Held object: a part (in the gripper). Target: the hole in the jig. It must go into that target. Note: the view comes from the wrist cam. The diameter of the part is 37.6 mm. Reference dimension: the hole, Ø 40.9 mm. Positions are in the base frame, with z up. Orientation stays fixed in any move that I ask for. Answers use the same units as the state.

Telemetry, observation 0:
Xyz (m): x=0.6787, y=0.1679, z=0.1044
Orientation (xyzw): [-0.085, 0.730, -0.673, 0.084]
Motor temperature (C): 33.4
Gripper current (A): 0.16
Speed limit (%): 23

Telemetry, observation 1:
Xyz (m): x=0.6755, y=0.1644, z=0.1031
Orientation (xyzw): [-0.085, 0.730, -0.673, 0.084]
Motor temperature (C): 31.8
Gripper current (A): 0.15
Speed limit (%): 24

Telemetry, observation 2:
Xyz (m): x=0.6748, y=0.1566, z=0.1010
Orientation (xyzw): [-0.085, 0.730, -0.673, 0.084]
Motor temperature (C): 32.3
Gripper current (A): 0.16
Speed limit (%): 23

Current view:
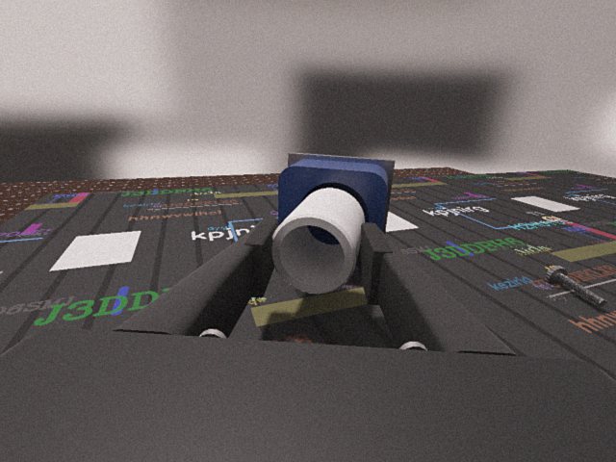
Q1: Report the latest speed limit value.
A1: 23%
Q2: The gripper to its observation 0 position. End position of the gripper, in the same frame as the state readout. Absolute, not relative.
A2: x=0.6787, y=0.1679, z=0.1044
